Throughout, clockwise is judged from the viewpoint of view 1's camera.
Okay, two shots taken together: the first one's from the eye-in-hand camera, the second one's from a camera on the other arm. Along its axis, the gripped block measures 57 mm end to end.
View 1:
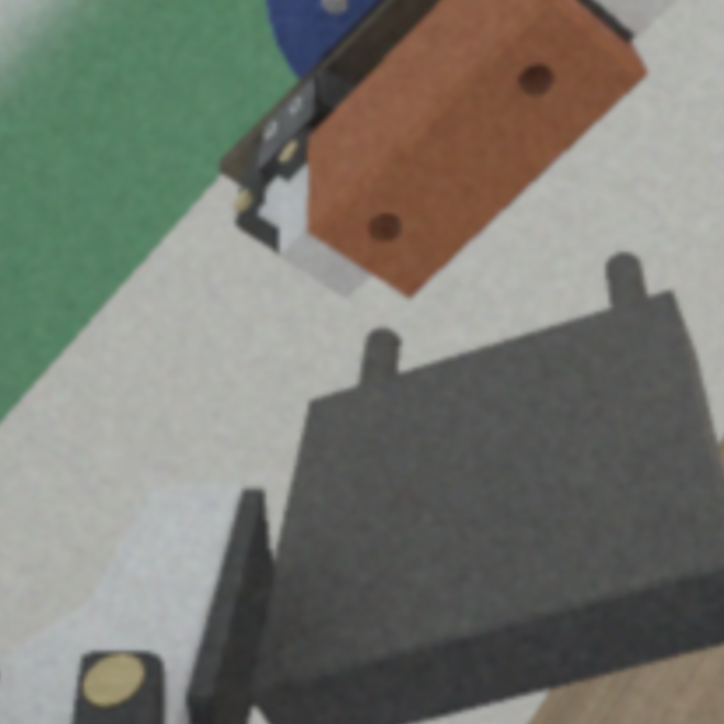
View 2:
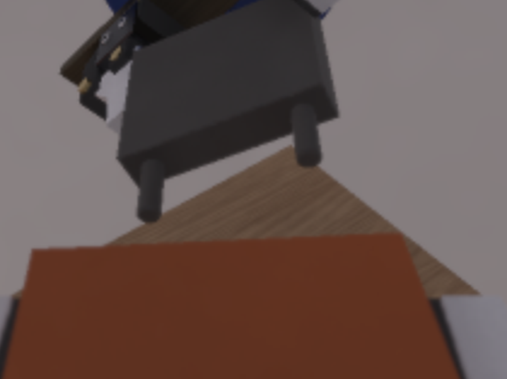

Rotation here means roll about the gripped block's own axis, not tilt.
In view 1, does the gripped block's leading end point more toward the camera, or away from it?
Away

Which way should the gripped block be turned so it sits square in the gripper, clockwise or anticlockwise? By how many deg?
Clockwise, 21 deg
